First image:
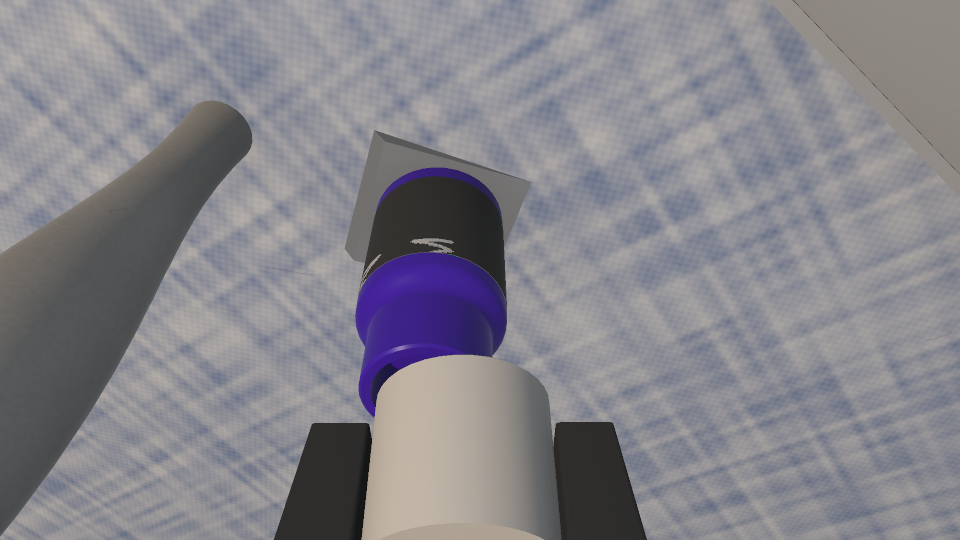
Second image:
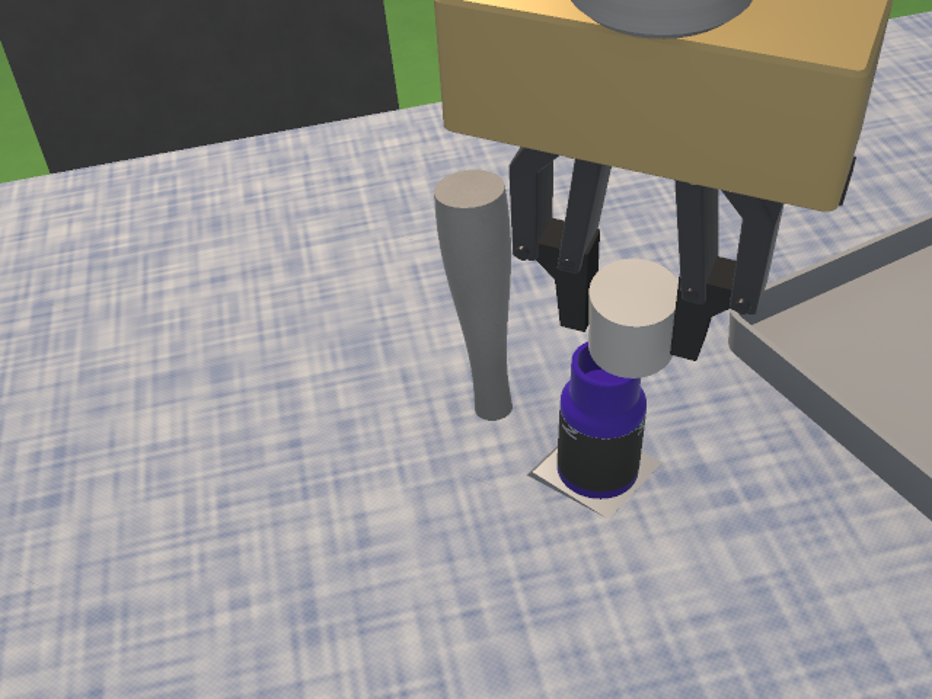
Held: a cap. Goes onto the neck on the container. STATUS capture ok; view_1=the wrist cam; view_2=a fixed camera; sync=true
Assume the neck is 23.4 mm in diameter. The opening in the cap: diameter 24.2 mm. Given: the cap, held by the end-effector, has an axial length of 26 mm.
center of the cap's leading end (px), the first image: (463, 405)
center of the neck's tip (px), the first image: (425, 394)
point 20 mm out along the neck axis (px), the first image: (418, 493)
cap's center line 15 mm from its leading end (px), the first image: (462, 492)
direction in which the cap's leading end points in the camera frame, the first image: [-0.01, -0.72, 0.69]
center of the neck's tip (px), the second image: (606, 361)
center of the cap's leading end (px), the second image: (631, 344)
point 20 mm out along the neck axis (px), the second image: (610, 316)
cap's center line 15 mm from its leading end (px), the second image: (633, 315)
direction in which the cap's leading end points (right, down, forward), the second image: [0.07, 0.62, 0.78]
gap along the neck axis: 6.3 mm
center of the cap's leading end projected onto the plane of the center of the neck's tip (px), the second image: (629, 358)
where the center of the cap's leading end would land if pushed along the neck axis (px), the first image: (463, 377)

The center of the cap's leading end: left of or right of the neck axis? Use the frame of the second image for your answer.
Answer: right

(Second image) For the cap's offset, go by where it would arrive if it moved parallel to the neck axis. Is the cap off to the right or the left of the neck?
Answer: It's off to the right.

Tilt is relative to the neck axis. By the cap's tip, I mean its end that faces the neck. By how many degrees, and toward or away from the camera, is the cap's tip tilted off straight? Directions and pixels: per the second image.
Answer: 8 degrees, away from the camera.

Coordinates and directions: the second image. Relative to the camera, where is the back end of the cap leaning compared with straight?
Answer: Toward the camera

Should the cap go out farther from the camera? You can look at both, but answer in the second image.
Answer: No

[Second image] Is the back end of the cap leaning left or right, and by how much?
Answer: Left, 2°

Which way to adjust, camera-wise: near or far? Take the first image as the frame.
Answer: Far.

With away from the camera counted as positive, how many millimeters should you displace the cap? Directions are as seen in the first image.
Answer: 4.6 mm
